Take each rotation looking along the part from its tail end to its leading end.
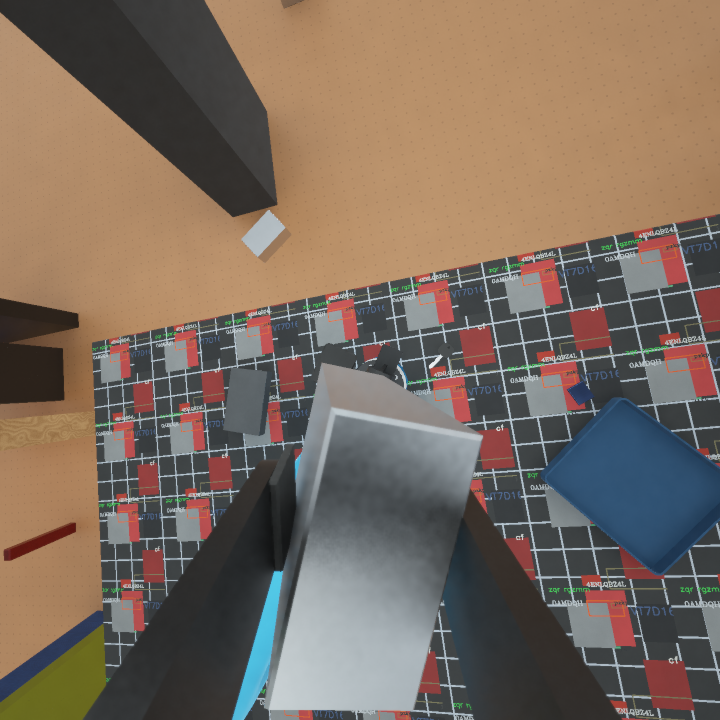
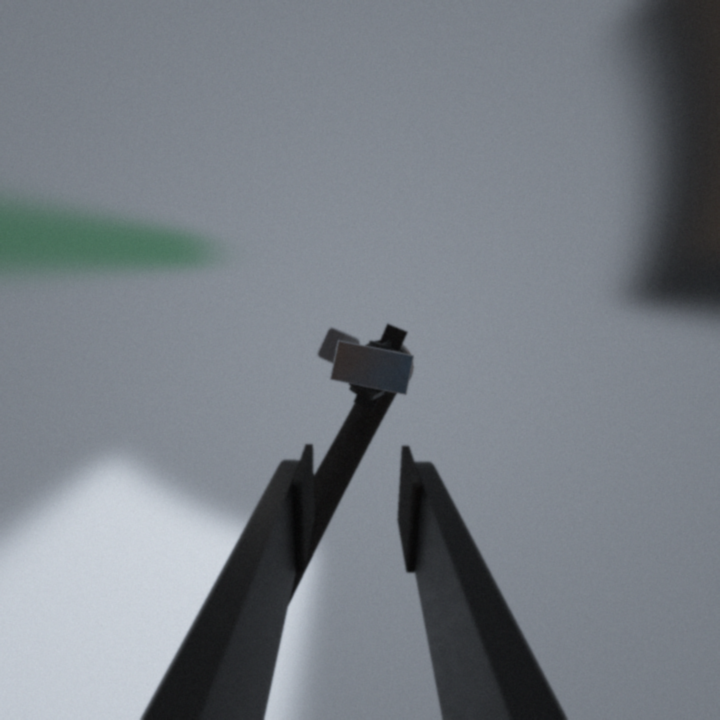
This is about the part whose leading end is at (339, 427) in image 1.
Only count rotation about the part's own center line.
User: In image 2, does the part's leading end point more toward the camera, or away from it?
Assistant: toward
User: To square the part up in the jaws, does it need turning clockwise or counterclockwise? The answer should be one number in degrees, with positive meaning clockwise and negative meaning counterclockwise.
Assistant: -12
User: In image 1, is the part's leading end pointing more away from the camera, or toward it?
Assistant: away
